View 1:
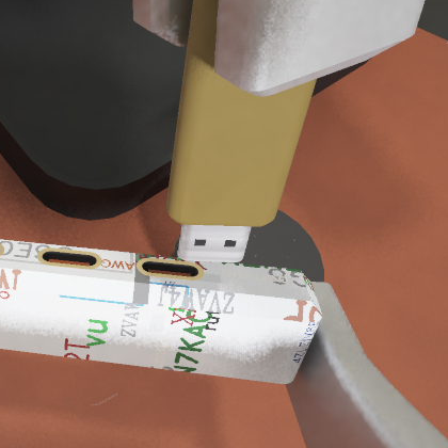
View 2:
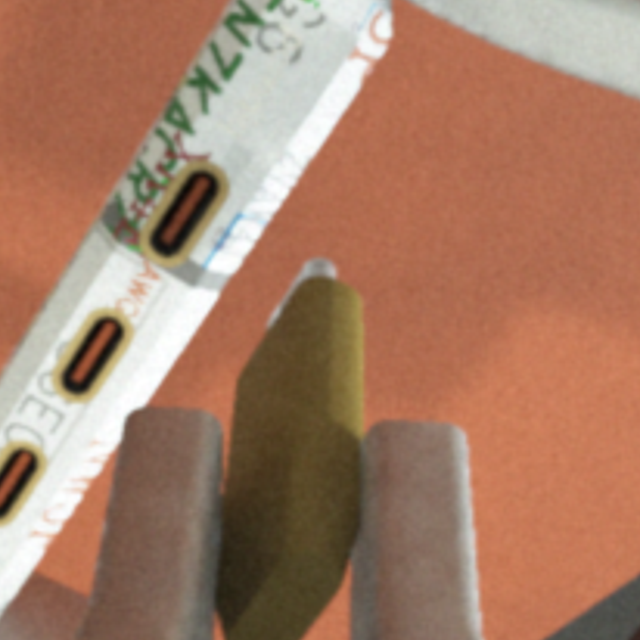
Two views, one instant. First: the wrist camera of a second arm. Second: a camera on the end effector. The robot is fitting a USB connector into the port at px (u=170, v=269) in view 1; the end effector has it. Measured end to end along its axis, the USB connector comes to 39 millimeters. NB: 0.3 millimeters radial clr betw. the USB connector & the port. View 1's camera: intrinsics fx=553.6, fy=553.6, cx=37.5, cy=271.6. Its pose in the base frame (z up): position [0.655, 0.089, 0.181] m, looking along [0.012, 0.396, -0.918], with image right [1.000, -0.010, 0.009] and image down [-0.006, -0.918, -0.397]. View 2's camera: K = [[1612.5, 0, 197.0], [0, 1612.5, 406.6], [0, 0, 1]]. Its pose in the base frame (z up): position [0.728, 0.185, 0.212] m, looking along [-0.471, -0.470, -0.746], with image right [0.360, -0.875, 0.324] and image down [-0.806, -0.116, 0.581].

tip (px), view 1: (209, 256)
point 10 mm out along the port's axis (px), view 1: (180, 215)
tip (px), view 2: (300, 299)
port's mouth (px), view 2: (184, 214)
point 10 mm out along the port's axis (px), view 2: (167, 258)
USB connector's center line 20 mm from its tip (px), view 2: (292, 437)
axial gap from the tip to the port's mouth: 11 mm
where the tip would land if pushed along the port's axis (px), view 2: (308, 249)
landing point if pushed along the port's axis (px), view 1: (194, 316)
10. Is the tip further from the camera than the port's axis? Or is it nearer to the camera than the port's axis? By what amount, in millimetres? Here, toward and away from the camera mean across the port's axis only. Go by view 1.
10 mm nearer
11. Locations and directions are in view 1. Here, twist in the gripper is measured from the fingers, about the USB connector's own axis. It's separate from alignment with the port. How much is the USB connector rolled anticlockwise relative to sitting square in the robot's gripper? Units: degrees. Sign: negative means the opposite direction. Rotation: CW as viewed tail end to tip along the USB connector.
-27.0
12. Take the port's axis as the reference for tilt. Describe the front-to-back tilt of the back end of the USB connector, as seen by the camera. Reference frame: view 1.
Leaning toward the camera
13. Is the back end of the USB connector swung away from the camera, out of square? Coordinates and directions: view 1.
No
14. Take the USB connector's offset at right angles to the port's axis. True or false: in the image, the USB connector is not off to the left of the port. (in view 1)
True
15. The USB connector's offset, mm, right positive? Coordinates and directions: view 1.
5 mm
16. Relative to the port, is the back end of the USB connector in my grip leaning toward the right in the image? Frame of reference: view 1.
No
